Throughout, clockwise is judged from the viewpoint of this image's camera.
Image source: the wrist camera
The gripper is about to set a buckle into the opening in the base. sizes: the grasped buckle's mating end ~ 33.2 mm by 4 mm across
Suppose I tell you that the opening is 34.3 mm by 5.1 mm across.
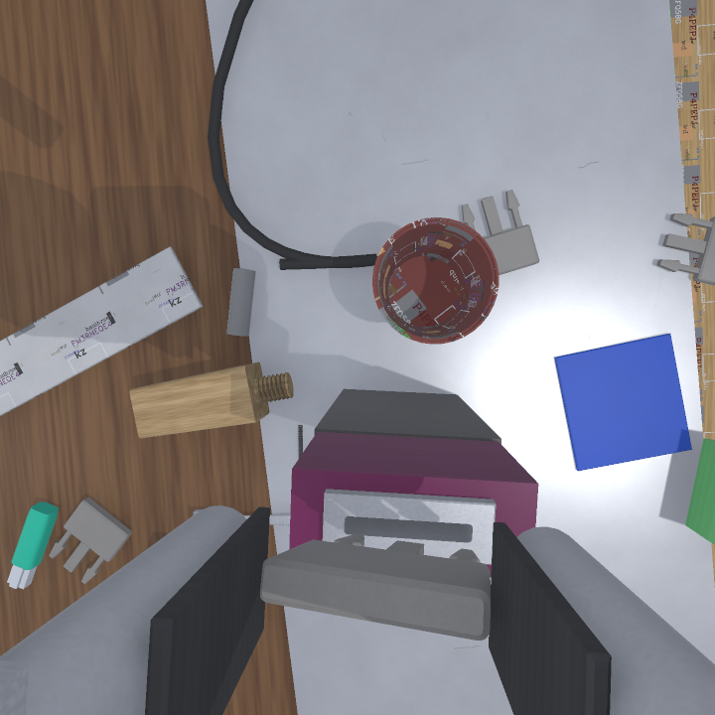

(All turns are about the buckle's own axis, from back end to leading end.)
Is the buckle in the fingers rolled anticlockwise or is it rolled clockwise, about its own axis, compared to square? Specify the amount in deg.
2° clockwise
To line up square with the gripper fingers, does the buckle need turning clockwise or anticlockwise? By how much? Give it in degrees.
2° anticlockwise
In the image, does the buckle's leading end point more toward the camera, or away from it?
Away
